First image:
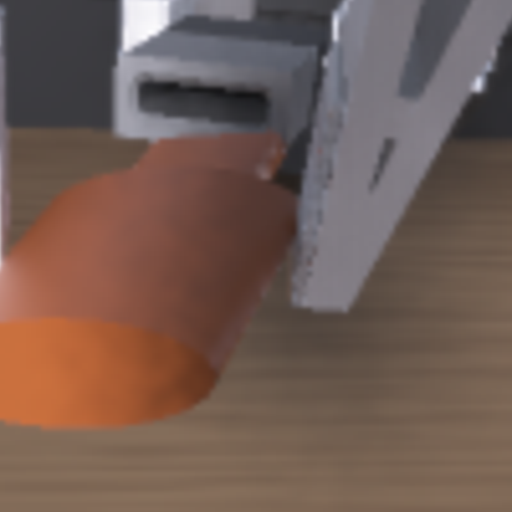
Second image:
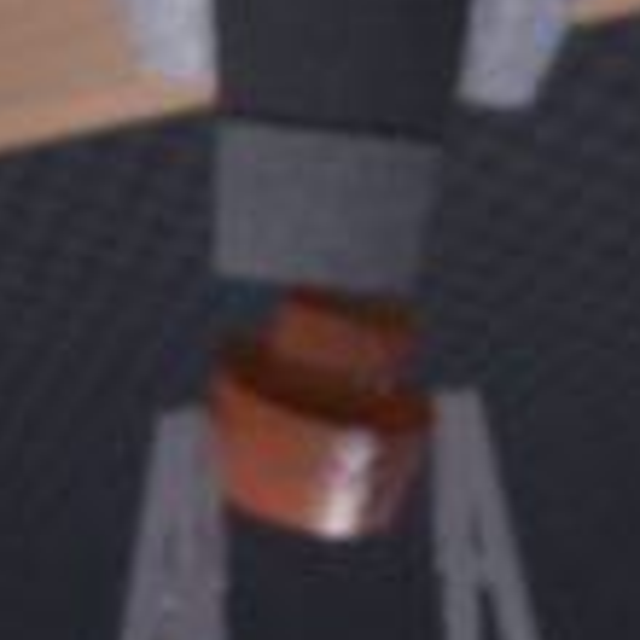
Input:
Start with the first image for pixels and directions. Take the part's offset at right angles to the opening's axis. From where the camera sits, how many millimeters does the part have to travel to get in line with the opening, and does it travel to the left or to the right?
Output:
4 mm, to the left

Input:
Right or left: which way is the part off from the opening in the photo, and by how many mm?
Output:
Right, 4 mm

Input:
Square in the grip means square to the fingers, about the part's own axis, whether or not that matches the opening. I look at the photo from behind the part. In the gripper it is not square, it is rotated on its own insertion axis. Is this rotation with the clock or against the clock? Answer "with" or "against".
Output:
against

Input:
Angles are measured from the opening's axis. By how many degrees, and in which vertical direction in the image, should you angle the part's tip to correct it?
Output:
10° down

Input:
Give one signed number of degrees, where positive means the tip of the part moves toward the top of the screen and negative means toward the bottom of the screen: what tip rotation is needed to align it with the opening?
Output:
-10

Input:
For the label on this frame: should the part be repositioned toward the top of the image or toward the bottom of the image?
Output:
Top

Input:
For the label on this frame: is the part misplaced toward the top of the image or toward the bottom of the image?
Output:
Bottom

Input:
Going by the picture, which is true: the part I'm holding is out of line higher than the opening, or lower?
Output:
lower

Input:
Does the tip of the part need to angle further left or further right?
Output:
Further left

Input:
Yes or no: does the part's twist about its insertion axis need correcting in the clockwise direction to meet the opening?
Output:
Yes

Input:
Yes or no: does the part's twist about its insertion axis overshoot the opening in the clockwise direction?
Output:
No

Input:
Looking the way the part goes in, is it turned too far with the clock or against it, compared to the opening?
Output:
Against it
